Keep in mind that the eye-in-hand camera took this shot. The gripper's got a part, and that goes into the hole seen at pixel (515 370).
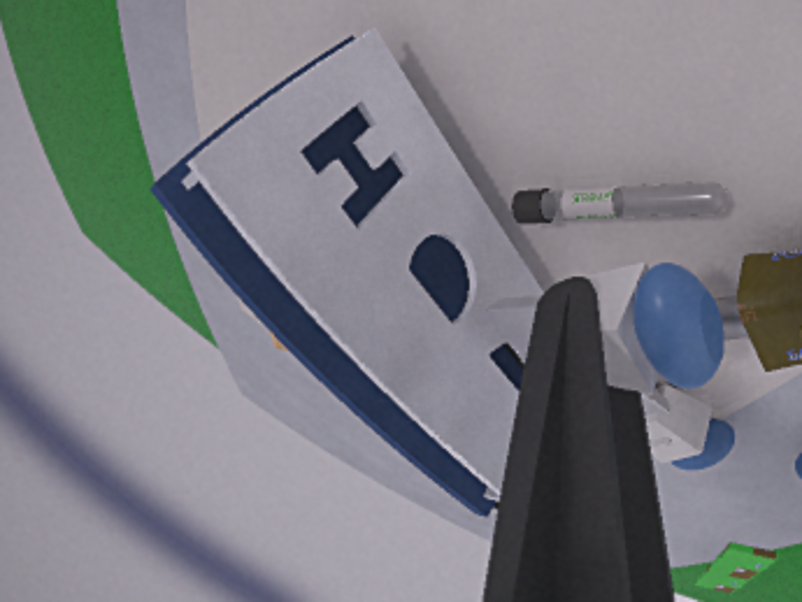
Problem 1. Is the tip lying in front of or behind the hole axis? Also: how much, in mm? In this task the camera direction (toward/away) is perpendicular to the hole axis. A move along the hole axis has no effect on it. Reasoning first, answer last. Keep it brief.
Tip at (512, 328), hole at (515, 370)
Gap along the axis ≈ 8.2 mm
Pushed straight in, it lands at (494, 329)
Its miss has a component of 20.2 px toward the viewer
Scale that way ≈ 1.84 px/mm
Offset = 20.2 / 1.84 = 11.0 mm
So: 11.0 mm in front
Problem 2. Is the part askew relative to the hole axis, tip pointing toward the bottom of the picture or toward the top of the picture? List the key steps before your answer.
Tip at (512, 328)
50 mm back along its center line: (647, 329)
If it were straight, that would be at (648, 320)
The difference has a component of 8.7 px toward the bottom of the picture
At about 3.5 px/mm, that's 8.7 / 3.5 = 2.5 mm
Its tail end leans asin(2.5 / 50) = 3° that way, so its tip points toward the top of the picture
So: up
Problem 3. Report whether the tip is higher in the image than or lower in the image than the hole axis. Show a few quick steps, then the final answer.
Tip at (512, 328), hole at (515, 370)
Gap along the axis ≈ 8.2 mm
Pushed straight in, it lands at (494, 329)
Its miss has a component of 41.4 px toward the top of the picture
Scale that way ≈ 2.82 px/mm
Offset = 41.4 / 2.82 = 14.7 mm
So: higher
